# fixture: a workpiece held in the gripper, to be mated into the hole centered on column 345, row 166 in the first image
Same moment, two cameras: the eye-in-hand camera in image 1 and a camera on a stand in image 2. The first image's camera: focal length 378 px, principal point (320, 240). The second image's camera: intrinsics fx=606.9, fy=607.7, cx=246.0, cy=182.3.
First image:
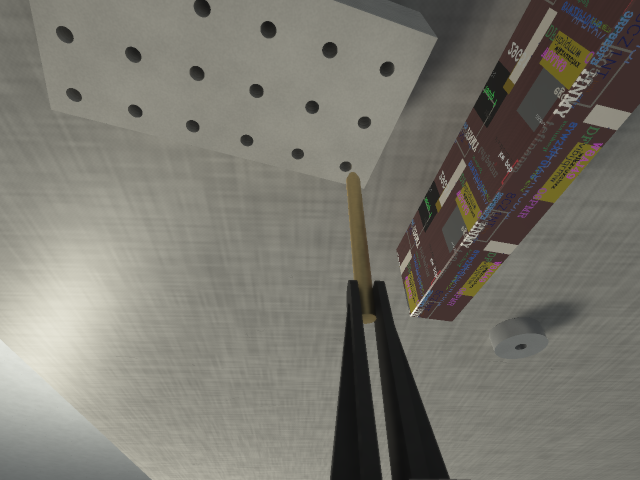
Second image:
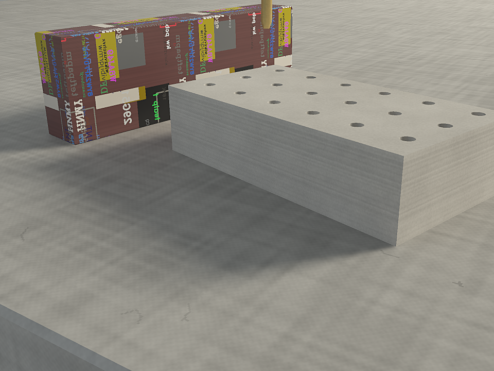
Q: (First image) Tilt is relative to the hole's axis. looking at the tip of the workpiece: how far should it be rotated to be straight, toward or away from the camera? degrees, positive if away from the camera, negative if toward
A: +3°
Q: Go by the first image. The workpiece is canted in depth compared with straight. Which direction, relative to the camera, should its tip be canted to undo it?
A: Away from the camera
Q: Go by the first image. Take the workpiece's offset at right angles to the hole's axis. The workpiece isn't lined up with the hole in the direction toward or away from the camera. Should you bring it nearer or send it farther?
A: Farther
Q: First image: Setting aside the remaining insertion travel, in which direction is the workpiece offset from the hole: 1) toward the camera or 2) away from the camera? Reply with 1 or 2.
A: 1
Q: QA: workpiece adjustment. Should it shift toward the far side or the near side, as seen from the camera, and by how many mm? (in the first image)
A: Far side, 11.1 mm
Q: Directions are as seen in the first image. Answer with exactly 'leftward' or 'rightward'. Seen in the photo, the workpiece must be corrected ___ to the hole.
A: leftward
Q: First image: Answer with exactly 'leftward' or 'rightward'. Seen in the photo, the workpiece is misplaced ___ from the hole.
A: rightward
